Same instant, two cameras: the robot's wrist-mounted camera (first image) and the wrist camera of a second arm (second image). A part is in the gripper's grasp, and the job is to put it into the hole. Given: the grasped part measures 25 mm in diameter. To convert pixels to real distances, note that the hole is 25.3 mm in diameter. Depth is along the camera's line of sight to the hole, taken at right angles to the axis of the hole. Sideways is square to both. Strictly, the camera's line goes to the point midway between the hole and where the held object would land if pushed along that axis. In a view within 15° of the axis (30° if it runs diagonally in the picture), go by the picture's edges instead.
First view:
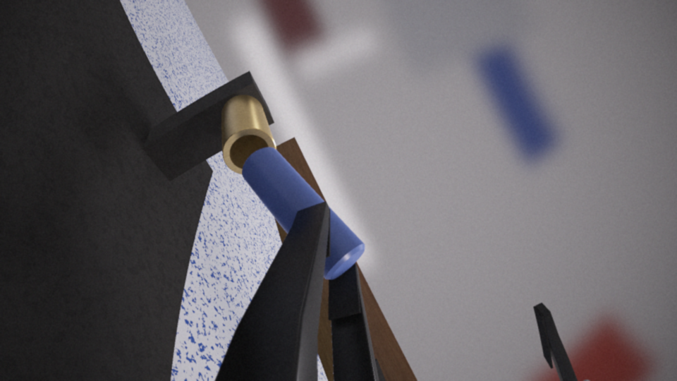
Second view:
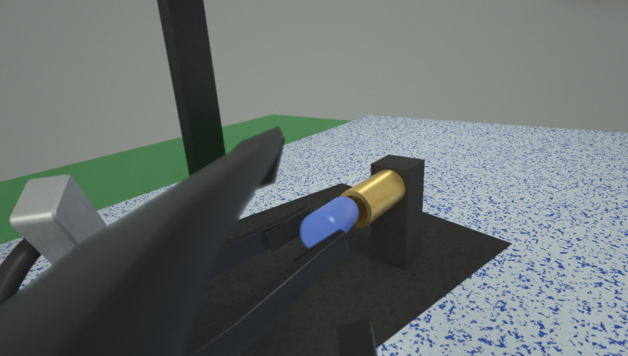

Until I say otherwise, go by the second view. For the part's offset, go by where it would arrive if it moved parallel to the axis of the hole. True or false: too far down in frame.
False
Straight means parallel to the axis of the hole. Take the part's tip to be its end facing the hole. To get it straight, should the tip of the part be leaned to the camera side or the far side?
Lean it 28° to the camera side.
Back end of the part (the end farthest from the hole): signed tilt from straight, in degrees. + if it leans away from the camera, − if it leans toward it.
-28°
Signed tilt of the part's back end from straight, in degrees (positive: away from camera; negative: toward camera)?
-28°
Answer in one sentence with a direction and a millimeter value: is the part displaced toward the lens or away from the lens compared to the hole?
It is displaced 3 mm toward the lens.
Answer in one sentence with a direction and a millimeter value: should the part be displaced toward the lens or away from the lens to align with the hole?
It should be displaced 3 mm away from the lens.
